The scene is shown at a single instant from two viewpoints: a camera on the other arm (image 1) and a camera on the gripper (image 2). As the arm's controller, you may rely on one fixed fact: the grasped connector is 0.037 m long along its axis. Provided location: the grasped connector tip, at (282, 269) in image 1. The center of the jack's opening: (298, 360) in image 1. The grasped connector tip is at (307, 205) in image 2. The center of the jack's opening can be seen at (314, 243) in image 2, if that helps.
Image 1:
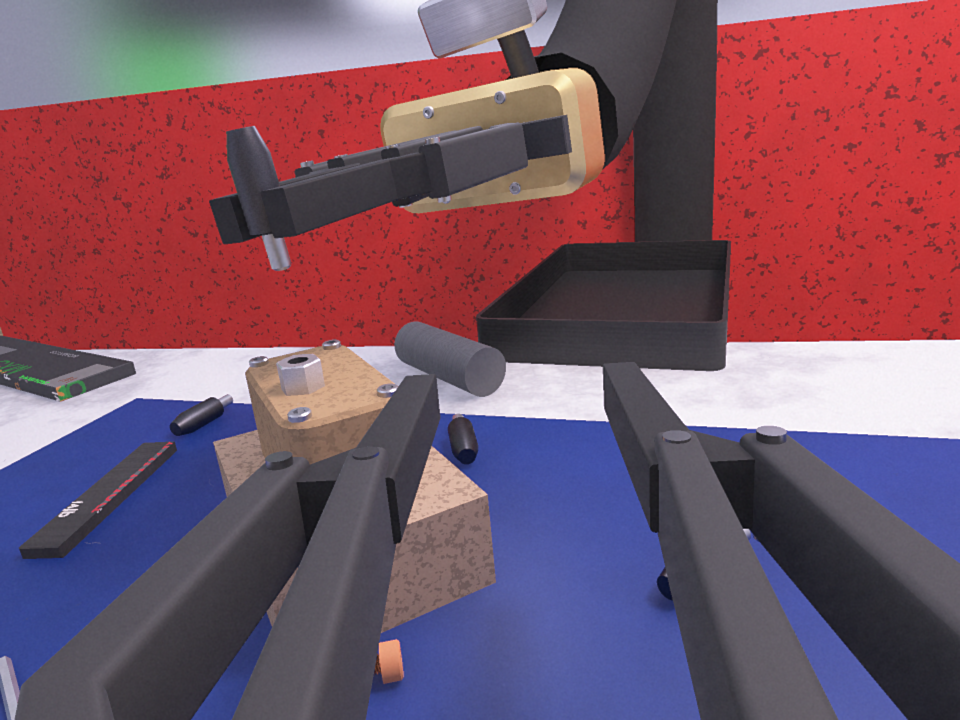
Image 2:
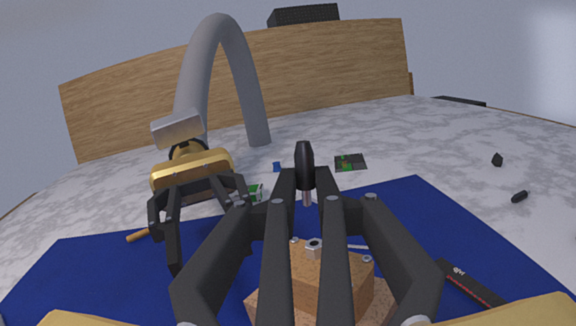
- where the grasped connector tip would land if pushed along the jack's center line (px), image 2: (312, 243)
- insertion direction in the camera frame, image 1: [0.09, 0.94, 0.34]

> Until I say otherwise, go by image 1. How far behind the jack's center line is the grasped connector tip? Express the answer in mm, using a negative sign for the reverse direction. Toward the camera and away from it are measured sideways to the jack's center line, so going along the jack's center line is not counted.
-0.6
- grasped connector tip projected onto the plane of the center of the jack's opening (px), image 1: (300, 360)
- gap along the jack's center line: 27.1 mm
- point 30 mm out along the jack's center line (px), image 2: (307, 200)

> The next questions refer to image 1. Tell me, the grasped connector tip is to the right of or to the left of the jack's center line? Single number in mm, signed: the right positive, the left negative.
0.6

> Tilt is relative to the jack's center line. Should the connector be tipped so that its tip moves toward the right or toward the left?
Its tip should move toward the left.

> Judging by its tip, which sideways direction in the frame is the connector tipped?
Right
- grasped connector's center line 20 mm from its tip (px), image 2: (305, 172)
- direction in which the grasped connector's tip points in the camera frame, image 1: [0.19, 0.92, 0.35]

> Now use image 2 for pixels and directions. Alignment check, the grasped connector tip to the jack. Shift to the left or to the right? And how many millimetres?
0.8 mm right
